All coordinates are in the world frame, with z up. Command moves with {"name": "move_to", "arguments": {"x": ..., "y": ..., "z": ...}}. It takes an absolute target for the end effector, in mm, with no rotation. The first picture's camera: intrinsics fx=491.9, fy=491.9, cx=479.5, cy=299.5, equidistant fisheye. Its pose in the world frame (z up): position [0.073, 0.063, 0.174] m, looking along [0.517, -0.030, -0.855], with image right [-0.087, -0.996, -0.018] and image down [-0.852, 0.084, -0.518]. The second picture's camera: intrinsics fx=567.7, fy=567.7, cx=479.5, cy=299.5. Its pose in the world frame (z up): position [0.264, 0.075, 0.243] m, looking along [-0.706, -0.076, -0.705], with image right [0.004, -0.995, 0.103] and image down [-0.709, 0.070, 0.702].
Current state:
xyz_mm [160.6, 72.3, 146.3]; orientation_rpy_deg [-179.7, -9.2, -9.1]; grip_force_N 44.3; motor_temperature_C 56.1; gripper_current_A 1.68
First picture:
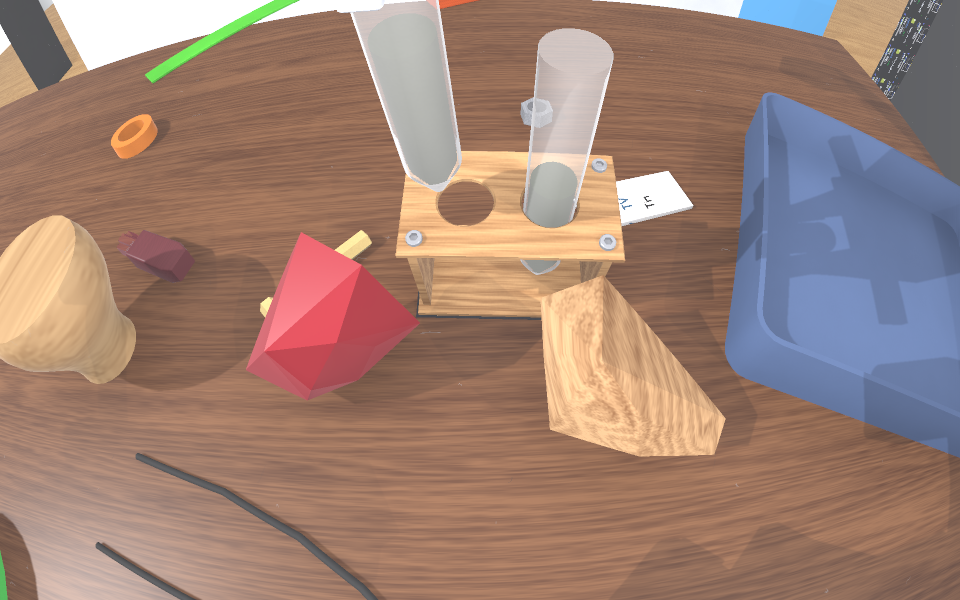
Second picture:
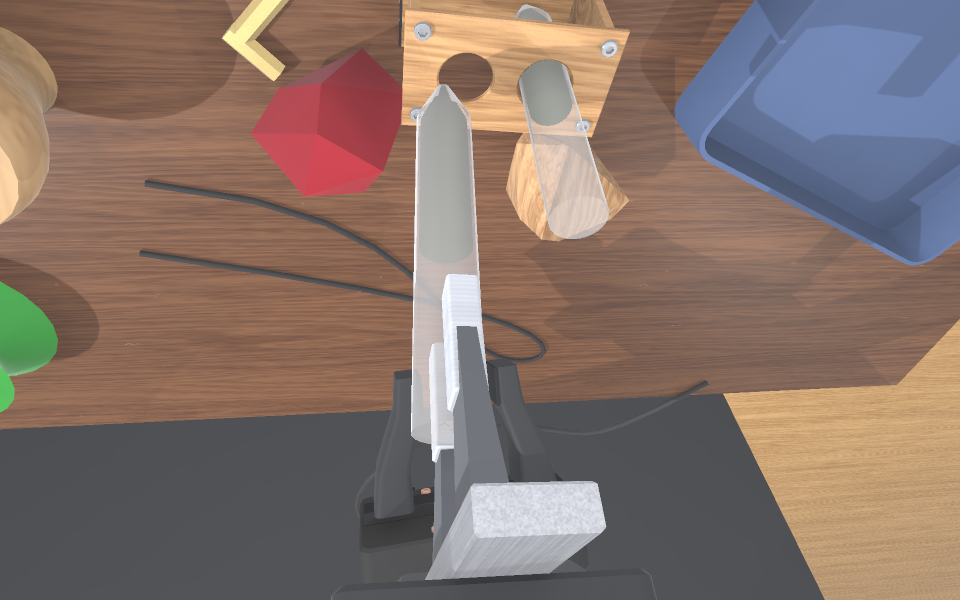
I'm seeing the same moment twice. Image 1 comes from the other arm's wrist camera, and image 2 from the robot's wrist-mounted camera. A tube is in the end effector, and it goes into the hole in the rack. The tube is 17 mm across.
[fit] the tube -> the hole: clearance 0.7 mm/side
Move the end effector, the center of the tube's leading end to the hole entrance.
{"name": "move_to", "arguments": {"x": 160.3, "y": 64.3, "z": 138.9}}
